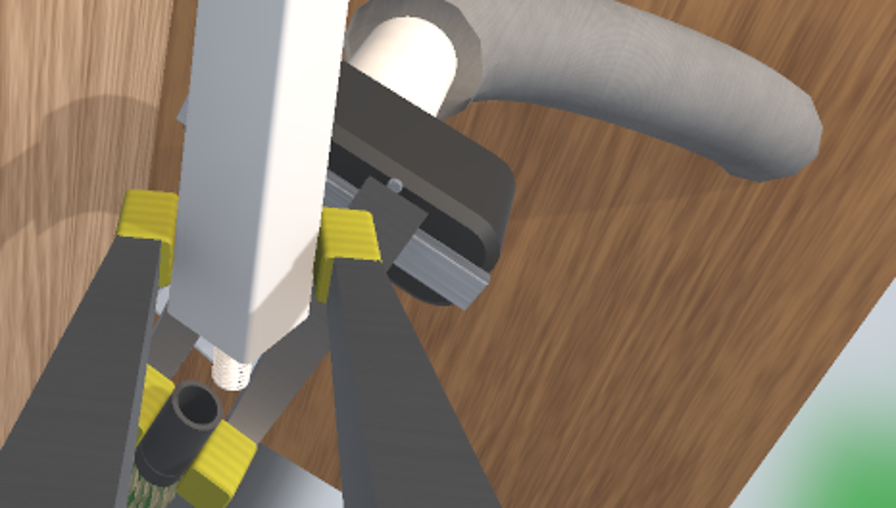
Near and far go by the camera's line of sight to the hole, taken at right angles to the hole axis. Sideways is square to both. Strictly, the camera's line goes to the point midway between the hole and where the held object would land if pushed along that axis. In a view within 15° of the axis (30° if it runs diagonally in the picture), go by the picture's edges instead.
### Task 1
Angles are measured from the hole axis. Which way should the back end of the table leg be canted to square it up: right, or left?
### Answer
It should be canted right.
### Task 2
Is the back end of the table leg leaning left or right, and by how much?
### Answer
Left, 20°
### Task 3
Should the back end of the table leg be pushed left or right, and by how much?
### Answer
Right, 20°
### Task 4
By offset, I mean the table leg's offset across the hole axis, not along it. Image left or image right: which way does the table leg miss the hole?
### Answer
Image right
